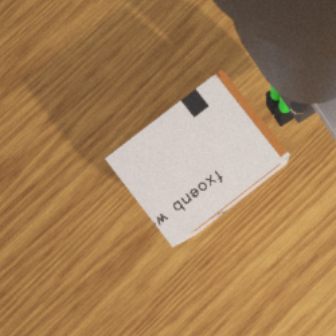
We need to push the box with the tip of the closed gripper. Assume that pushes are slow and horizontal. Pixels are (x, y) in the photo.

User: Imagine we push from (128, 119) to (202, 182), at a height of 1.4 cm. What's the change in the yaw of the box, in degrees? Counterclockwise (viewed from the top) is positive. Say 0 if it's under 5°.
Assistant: 26
